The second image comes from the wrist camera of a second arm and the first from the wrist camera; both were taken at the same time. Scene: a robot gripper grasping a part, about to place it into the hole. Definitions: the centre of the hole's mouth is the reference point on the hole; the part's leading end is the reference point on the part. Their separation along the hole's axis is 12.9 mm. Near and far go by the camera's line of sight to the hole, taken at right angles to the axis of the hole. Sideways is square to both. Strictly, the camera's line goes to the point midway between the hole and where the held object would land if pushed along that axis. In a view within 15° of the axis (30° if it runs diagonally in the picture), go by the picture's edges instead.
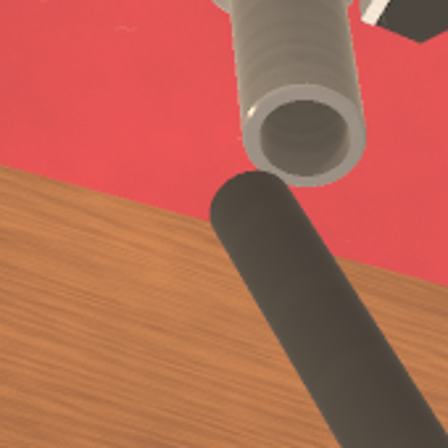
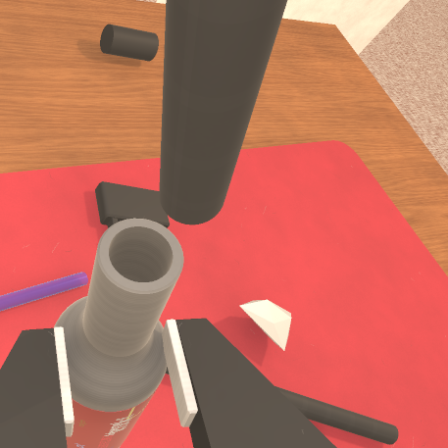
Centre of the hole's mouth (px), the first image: [305, 139]
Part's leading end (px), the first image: [251, 209]
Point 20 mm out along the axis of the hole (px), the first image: [319, 247]
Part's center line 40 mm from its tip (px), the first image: [377, 414]
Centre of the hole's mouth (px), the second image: [140, 253]
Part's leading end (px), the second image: [191, 194]
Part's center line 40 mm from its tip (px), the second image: [218, 39]
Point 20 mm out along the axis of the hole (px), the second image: [163, 186]
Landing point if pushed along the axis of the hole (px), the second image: [174, 236]
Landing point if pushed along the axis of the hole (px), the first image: [244, 140]
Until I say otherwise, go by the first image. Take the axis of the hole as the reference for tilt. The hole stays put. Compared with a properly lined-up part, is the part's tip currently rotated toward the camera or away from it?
The tip is rotated 5° away from the camera.
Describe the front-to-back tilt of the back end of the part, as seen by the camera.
Leaning toward the camera
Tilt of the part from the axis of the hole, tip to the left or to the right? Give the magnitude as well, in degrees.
Left, 16°
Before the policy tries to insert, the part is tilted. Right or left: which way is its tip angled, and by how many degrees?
Left, 16 degrees
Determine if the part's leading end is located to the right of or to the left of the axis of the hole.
Left
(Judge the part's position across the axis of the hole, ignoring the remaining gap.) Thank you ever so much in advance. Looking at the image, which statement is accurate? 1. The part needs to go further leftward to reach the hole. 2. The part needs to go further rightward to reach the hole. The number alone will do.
2
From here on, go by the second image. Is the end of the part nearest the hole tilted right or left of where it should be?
right
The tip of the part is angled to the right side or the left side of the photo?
It is angled to the right side.
